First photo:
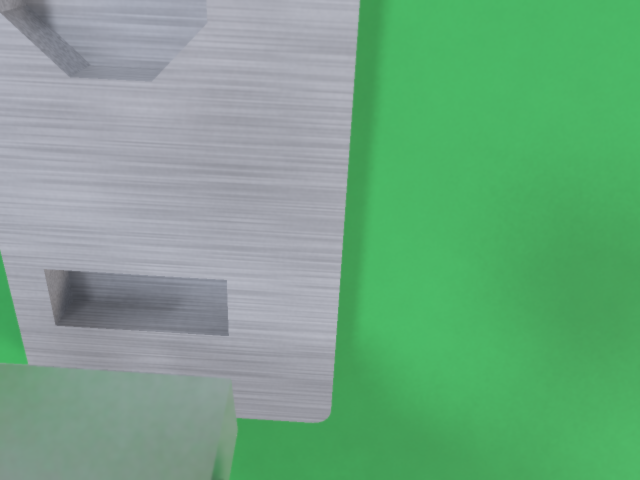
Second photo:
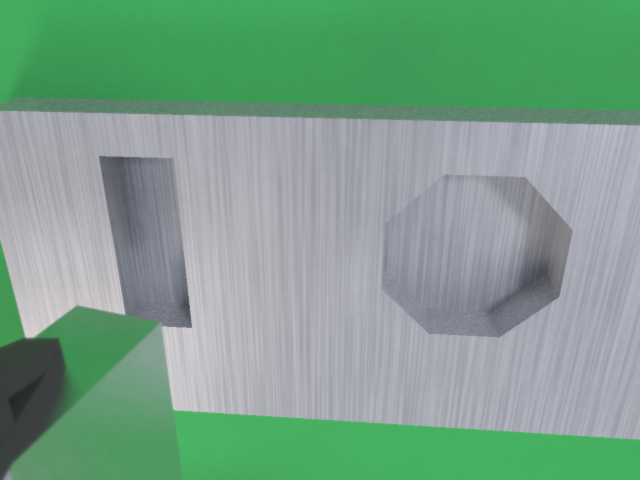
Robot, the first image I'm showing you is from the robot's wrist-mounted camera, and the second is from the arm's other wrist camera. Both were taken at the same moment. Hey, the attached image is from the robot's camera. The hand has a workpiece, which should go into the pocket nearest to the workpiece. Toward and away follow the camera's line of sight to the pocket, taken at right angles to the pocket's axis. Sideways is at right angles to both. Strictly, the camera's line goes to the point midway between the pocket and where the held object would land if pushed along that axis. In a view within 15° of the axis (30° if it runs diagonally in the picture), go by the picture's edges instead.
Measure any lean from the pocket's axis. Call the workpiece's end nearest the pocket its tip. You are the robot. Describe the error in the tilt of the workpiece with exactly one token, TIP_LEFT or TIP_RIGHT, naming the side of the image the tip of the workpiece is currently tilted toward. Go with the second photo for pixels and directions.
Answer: TIP_RIGHT

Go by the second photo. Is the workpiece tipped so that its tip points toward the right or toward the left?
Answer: Its tip points toward the right.

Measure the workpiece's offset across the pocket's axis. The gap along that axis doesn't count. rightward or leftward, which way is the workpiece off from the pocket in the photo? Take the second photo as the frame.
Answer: rightward

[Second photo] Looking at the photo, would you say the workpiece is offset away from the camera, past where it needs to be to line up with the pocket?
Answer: Yes

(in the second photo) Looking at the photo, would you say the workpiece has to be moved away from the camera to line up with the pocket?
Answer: No
